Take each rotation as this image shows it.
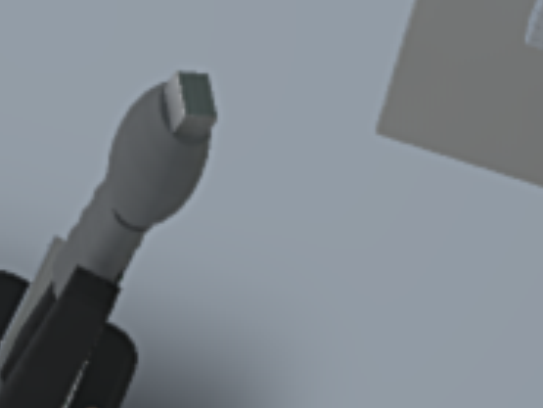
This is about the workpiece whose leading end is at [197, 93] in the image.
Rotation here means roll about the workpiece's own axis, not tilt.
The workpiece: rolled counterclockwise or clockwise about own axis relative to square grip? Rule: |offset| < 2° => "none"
Counterclockwise

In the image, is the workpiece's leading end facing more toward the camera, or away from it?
Toward
